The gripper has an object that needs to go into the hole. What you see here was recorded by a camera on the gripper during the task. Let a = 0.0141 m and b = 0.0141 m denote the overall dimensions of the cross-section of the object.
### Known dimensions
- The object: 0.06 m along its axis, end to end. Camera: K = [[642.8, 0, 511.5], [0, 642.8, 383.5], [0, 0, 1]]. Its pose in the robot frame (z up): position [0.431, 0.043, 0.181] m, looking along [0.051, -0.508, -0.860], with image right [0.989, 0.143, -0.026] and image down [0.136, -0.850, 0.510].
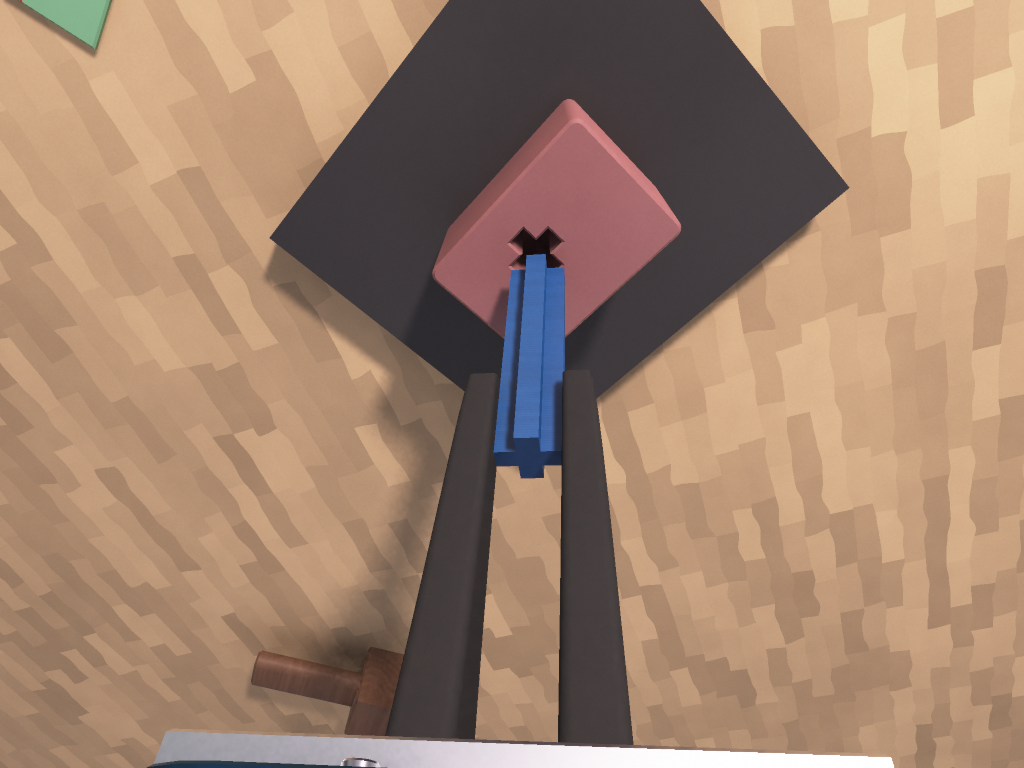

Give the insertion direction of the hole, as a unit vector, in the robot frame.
[0.00, 0.00, -1.00]
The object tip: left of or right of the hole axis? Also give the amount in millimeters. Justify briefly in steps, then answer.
Tip at (538, 276), hole at (536, 254)
Gap along the axis ≈ 4.1 mm
Pushed straight in, it lands at (538, 270)
Its miss has a component of 1.7 px right
Scale that way ≈ 3.68 px/mm
Offset = 1.7 / 3.68 = 0.5 mm
=> right, 0.5 mm
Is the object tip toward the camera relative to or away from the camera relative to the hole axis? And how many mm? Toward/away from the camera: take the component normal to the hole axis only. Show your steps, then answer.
Tip at (538, 276), hole at (536, 254)
Gap along the axis ≈ 4.1 mm
Pushed straight in, it lands at (538, 270)
Its miss has a component of 16.3 px away from the camera
Scale that way ≈ 3.51 px/mm
Offset = 16.3 / 3.51 = 4.6 mm
=> away, 4.6 mm
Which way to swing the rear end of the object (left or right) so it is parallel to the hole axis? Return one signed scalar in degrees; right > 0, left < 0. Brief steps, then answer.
Tip at (538, 276)
50 mm back along its center line: (531, 421)
If it were straight, that would be at (540, 366)
The difference has a component of 11.2 px left
At about 4.79 px/mm, that's 11.2 / 4.79 = 2.3 mm
Its rear end leans asin(2.3 / 50) = 3° that way, so its tip points right
=> 3
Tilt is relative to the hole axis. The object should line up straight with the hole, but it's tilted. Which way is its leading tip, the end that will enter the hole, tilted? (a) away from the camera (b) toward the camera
b
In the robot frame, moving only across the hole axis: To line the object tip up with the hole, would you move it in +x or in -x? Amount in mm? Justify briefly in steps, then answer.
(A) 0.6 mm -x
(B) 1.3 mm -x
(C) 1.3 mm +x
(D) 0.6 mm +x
Move right ≈ -0.5 mm, along [0.98, 0.18, 0.00]
Move away from the camera ≈ -4.6 mm, along [0.18, -0.98, 0.00]
x: -0.5 × 0.98 + -4.6 × 0.18 = -1.3 mm
=> B
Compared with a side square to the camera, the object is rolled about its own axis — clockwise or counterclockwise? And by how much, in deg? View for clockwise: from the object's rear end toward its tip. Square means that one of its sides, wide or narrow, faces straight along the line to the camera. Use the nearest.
counterclockwise, 7°
